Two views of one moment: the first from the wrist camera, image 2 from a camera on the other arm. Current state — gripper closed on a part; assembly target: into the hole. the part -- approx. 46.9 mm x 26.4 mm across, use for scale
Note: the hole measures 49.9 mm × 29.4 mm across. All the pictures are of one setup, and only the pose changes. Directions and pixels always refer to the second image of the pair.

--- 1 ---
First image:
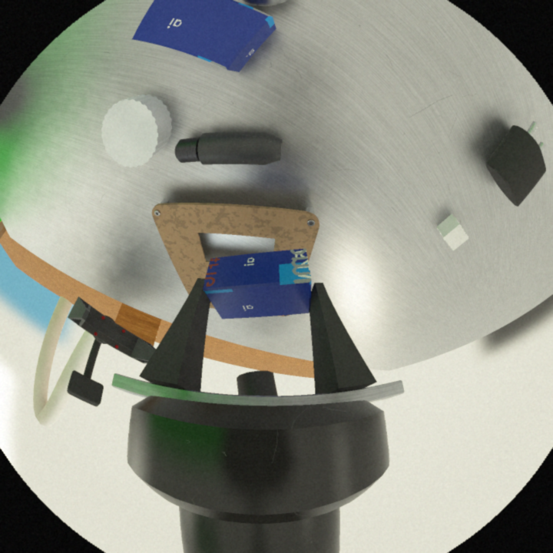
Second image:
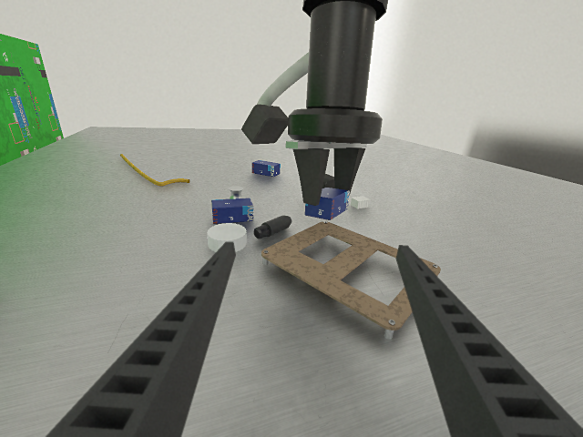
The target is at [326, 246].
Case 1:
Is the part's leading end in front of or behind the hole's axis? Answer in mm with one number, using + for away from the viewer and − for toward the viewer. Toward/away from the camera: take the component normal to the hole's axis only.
25

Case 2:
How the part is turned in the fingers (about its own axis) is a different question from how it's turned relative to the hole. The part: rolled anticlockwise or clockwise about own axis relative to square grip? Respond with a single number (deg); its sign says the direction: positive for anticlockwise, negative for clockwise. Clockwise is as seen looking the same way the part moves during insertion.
11

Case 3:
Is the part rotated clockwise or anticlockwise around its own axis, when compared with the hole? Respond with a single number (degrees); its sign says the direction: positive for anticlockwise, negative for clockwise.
11

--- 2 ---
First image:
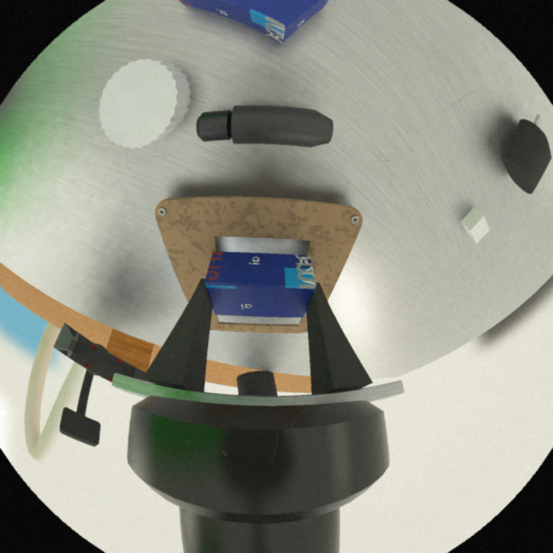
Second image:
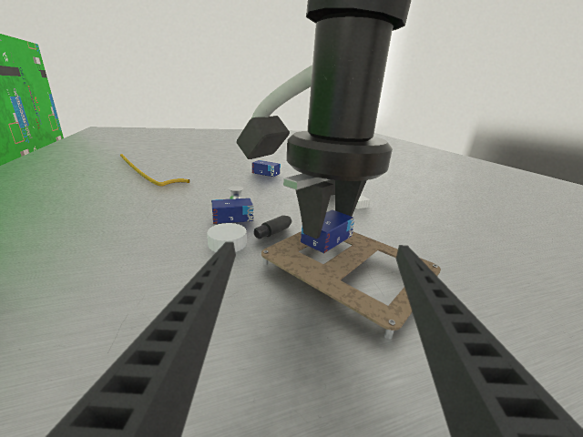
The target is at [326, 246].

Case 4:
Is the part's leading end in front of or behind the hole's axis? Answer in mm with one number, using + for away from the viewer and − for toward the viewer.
0

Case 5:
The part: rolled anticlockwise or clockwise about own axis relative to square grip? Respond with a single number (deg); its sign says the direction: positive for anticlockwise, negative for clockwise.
0

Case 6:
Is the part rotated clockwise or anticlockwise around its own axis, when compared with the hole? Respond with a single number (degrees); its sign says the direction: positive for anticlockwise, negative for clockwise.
0
